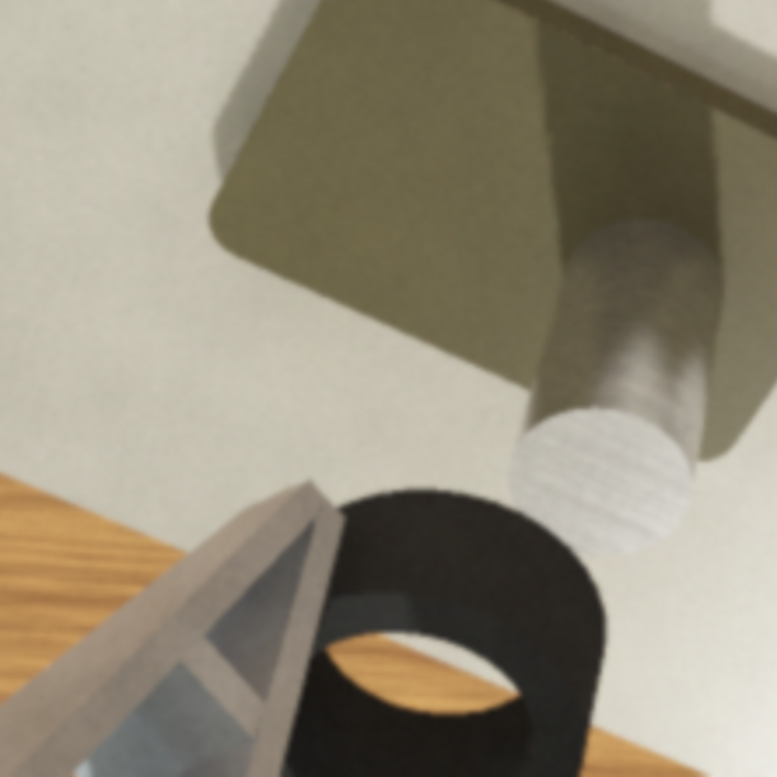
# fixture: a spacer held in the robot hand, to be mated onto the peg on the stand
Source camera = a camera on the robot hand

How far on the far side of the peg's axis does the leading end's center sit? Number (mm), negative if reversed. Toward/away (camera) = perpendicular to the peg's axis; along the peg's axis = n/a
-16
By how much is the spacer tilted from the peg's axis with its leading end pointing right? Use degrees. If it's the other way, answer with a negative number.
0
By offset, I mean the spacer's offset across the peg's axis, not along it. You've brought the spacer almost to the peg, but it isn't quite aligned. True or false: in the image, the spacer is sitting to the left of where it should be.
True
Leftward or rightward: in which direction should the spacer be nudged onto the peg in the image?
Rightward
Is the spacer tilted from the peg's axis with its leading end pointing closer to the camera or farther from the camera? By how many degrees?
0 deg
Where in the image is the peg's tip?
(600, 483)
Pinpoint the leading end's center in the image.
(438, 620)
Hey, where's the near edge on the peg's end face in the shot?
(619, 411)
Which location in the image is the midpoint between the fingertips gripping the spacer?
(426, 667)
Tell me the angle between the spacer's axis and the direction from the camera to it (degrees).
47 deg
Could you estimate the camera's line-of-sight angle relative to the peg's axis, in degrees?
43 deg
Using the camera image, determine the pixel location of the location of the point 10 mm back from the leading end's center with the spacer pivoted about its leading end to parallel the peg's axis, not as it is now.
(404, 732)
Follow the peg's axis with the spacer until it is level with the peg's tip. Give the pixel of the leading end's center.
(528, 321)
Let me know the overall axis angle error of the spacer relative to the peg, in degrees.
0 deg
